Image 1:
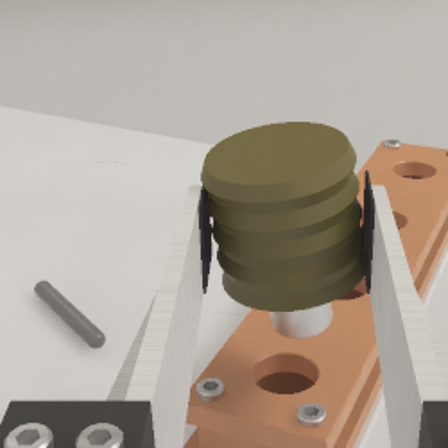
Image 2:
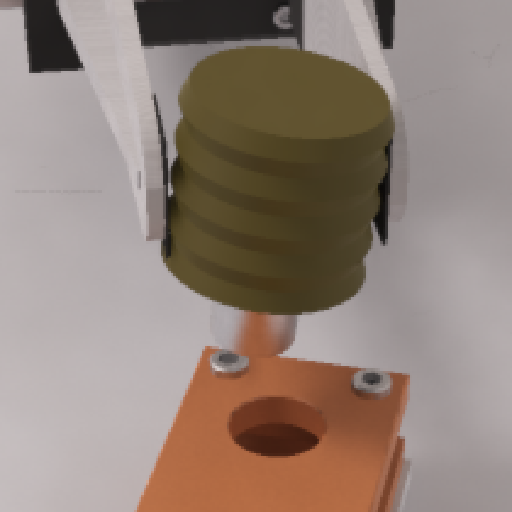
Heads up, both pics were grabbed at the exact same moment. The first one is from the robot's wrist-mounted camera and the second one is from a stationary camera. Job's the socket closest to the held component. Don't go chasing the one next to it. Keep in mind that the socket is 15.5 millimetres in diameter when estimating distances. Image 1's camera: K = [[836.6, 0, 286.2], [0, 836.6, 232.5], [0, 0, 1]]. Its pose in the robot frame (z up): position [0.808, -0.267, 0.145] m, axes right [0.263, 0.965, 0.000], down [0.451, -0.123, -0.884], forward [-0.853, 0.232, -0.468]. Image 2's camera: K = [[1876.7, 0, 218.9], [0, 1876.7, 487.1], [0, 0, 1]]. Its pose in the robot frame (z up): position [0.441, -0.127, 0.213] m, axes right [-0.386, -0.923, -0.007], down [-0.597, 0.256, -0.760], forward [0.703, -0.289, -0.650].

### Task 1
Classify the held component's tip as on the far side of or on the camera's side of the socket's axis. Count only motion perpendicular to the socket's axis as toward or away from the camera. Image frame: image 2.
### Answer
Far side

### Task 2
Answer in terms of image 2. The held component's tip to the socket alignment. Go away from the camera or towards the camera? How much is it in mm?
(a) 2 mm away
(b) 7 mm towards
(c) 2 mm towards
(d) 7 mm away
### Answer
c

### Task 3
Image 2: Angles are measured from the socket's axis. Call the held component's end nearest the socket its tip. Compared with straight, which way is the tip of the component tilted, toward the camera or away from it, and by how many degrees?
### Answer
Toward the camera, 3.1°

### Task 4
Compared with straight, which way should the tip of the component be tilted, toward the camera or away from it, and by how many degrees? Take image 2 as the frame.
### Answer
Away from the camera, 3.1°

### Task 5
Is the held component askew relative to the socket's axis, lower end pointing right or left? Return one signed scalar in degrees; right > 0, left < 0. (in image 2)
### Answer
-7.3

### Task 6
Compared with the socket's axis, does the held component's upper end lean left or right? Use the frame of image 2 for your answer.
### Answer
Right
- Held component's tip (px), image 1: (302, 320)
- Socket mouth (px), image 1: (285, 372)
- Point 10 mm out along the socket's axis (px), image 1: (285, 337)
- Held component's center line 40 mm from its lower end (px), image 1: (277, 158)
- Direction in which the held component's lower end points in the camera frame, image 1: [0.13, 0.86, 0.49]
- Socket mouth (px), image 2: (277, 425)
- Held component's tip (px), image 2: (251, 334)
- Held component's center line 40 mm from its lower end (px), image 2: (288, 100)
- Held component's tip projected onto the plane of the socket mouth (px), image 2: (251, 416)
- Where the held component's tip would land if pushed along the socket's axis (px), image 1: (301, 379)

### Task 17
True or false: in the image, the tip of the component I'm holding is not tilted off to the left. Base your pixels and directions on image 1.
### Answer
True

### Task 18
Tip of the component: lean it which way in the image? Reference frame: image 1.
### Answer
Left
